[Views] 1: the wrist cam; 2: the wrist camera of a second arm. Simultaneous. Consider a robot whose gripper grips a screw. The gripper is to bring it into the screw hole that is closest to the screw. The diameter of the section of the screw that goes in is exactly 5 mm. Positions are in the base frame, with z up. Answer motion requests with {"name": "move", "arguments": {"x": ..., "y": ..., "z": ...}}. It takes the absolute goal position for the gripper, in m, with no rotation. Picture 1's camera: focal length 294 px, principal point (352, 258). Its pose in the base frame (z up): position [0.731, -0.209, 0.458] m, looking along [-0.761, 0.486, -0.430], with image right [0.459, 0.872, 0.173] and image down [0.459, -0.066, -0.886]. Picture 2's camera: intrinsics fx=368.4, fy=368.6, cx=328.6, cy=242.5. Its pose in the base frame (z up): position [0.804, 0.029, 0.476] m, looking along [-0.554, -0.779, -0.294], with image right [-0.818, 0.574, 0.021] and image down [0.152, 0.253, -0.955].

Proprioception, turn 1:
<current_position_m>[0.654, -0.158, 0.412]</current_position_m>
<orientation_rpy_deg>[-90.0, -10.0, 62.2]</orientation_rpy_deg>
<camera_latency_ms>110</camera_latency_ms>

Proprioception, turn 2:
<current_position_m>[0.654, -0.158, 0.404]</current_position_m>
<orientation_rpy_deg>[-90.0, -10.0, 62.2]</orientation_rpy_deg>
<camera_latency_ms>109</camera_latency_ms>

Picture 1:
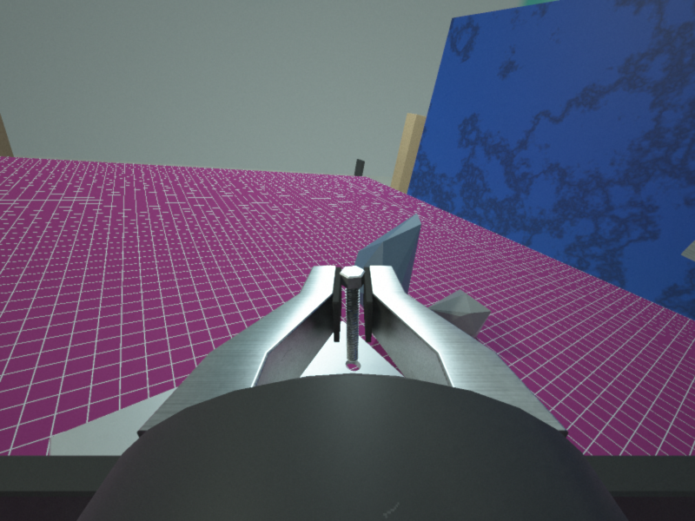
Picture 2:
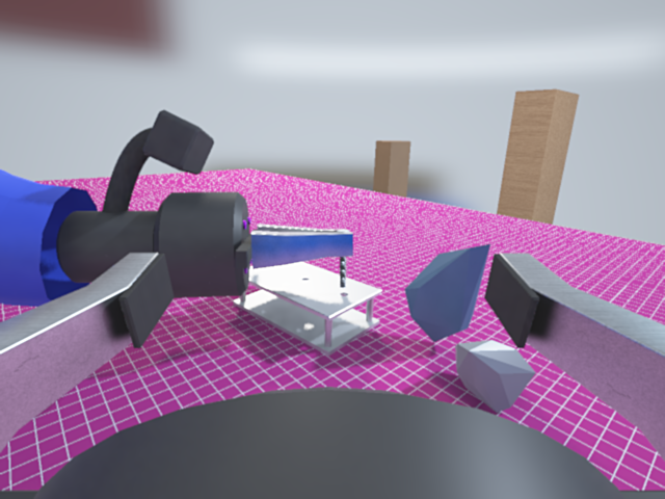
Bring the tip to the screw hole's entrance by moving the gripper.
{"name": "move", "arguments": {"x": 0.654, "y": -0.157, "z": 0.399}}

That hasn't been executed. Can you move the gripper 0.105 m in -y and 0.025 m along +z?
{"name": "move", "arguments": {"x": 0.654, "y": -0.263, "z": 0.429}}

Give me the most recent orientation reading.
[-90.0, -10.0, 62.2]
